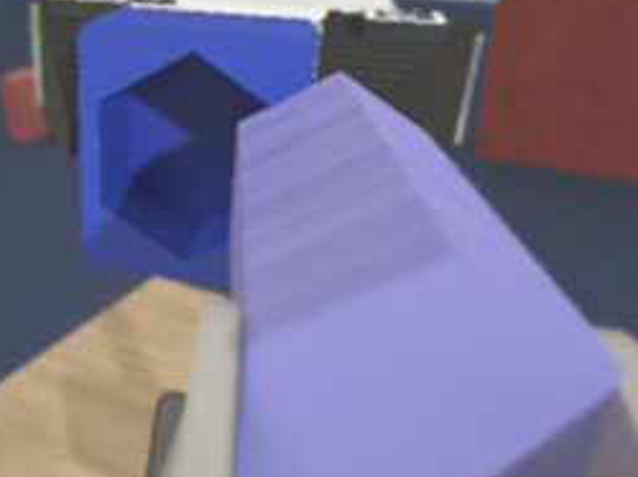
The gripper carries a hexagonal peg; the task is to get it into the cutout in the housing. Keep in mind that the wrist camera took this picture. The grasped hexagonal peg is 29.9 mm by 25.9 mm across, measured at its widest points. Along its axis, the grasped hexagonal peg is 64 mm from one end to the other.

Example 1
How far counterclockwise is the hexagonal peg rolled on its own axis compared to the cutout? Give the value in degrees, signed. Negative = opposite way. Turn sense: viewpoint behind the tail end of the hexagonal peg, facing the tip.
0

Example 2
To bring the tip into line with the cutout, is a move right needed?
No

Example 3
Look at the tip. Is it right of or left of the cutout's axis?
Right

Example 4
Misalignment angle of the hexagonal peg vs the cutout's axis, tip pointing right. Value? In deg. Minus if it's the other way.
-7

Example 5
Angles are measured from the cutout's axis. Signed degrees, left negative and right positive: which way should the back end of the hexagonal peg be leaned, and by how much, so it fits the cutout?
-7°
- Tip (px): (325, 181)
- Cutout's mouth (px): (188, 163)
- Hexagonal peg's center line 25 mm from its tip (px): (347, 247)
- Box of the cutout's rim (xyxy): [98, 57, 284, 257]
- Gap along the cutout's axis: 1.8 mm
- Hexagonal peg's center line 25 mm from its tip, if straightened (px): (319, 246)
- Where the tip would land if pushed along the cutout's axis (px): (325, 178)
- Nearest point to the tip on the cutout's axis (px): (186, 166)
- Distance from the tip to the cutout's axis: 20.0 mm
